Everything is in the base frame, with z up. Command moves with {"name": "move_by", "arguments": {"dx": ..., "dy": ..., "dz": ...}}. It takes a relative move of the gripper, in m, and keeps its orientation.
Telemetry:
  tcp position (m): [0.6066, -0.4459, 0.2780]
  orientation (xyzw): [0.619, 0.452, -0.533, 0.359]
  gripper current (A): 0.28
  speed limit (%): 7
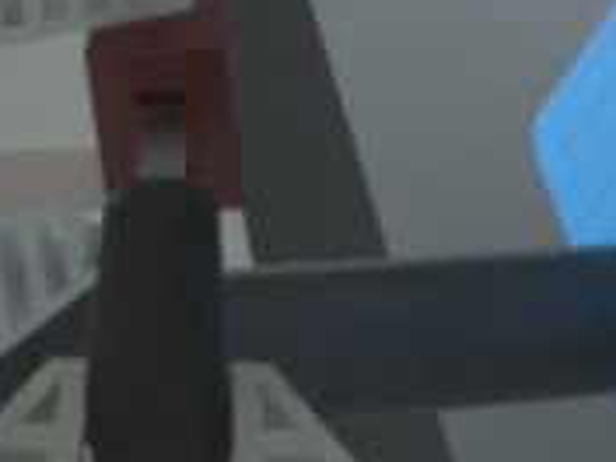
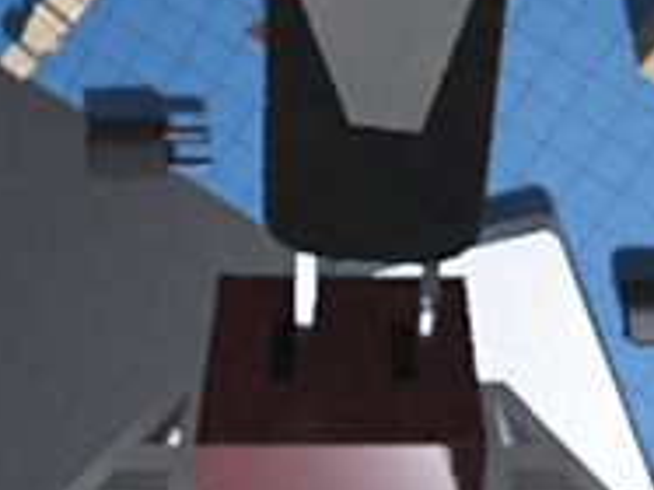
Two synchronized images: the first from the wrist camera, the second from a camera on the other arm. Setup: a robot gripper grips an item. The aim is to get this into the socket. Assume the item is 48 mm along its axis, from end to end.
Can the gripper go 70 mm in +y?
{"name": "move_by", "arguments": {"dx": 0.0000, "dy": 0.0700, "dz": 0.0000}}
